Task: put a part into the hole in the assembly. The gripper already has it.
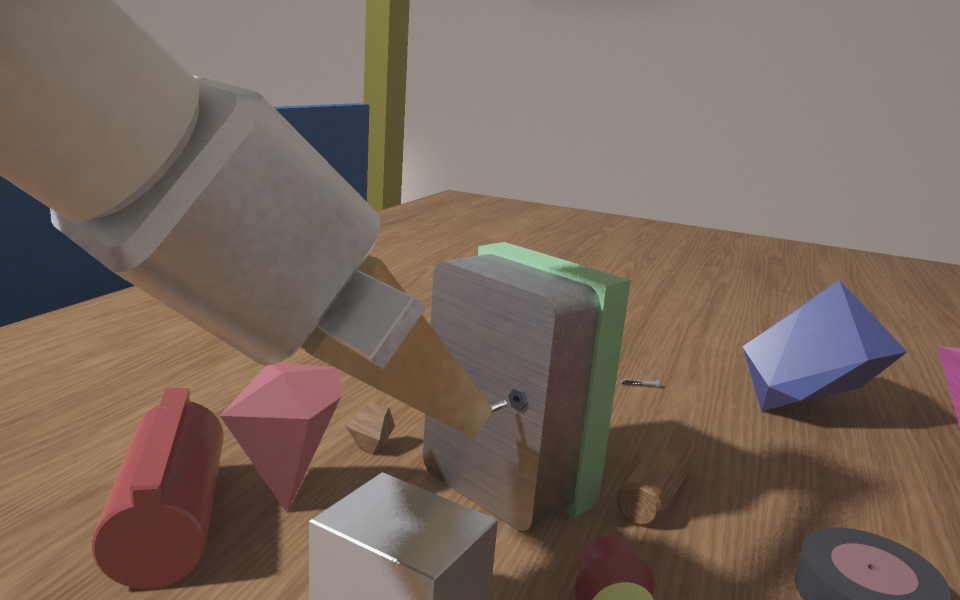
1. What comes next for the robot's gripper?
Shift the part 3.1 mm toward the camera. Then guide it straight in.
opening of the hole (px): x=516, y=399
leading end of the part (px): x=504, y=404
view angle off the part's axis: 47.6°
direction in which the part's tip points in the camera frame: [0.71, -0.16, 0.69]
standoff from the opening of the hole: 3.9 mm
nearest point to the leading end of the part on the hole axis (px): x=509, y=402
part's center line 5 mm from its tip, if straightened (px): x=496, y=407
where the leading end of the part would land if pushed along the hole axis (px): x=511, y=401
